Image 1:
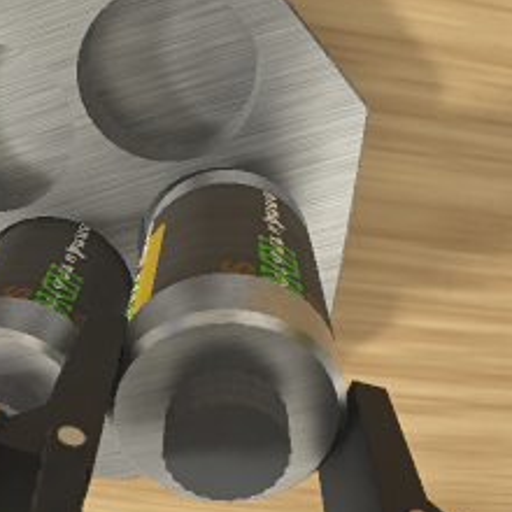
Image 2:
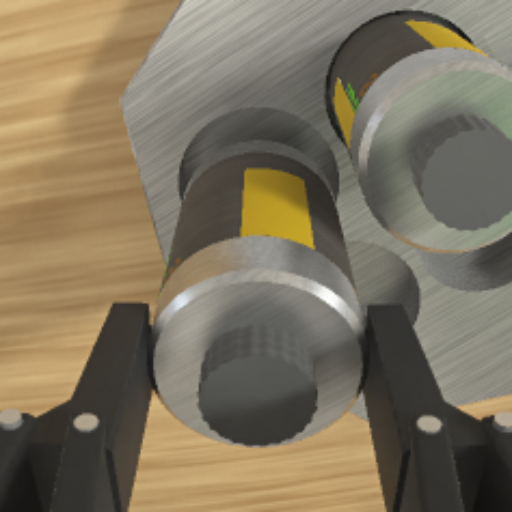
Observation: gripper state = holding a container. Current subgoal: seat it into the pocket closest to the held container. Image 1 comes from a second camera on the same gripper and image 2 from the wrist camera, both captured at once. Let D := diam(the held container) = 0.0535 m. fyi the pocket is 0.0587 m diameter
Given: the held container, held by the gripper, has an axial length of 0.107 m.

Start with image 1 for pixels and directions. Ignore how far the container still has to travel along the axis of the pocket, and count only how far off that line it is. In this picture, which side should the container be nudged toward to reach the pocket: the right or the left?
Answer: It should be nudged toward the left.
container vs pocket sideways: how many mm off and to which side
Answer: 2 mm, right
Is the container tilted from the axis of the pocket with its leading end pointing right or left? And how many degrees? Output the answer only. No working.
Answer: 0 degrees
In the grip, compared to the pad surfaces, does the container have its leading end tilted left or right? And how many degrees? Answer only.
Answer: 0 degrees
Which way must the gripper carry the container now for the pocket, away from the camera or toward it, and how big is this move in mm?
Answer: Away from the camera, 6 mm.
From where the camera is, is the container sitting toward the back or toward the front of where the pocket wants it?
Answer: front
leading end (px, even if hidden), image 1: (227, 245)
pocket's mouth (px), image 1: (223, 249)
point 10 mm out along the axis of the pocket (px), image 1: (222, 261)
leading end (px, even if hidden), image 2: (258, 210)
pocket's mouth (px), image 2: (258, 184)
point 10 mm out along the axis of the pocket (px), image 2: (258, 195)
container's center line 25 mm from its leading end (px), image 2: (258, 241)
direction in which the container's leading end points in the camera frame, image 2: [0.00, -0.36, 0.93]
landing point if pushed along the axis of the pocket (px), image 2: (259, 199)
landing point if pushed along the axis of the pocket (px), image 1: (227, 234)
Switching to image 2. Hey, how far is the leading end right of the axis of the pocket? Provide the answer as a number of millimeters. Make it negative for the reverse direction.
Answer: 0
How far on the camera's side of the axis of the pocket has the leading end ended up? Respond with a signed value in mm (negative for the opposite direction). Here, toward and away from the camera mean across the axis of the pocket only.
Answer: -6
